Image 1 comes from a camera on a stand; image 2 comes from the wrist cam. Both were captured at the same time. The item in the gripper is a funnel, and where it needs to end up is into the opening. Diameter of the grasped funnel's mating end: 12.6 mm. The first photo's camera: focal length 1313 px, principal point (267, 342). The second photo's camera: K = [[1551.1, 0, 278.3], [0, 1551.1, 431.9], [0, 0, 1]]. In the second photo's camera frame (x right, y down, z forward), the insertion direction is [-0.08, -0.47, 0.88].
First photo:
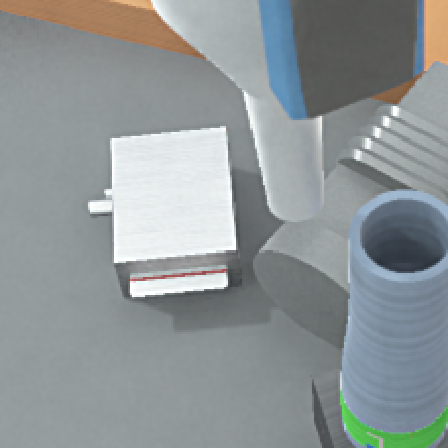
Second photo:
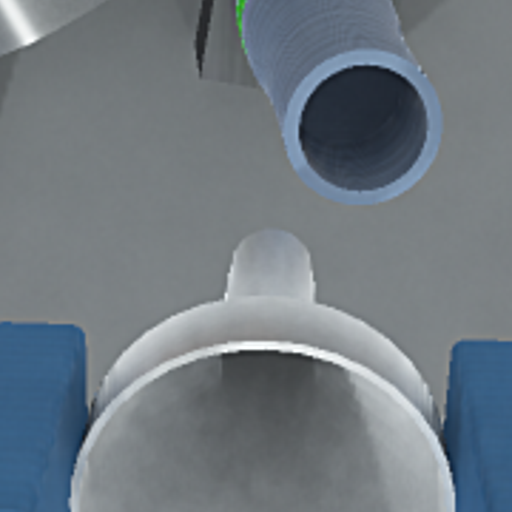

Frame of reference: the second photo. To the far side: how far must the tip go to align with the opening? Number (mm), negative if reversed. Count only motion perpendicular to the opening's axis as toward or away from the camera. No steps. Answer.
-11.4

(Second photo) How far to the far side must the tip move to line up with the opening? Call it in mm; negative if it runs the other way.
-11.4

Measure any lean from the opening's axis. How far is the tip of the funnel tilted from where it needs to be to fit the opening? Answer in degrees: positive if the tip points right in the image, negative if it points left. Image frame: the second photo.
+5.3°

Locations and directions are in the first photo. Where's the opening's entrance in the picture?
(405, 235)

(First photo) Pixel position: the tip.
(296, 200)

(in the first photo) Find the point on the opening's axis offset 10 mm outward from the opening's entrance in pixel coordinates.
(407, 201)

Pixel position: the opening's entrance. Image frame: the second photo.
(363, 129)

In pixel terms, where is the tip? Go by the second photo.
(271, 266)

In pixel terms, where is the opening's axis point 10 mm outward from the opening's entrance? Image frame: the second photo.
(374, 153)

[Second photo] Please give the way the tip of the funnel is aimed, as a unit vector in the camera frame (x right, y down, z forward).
[0.01, -0.47, 0.88]

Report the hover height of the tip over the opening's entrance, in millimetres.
6.2

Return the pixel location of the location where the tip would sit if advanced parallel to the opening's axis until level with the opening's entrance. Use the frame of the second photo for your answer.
(267, 248)

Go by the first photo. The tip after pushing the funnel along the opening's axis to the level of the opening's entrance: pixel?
(297, 220)
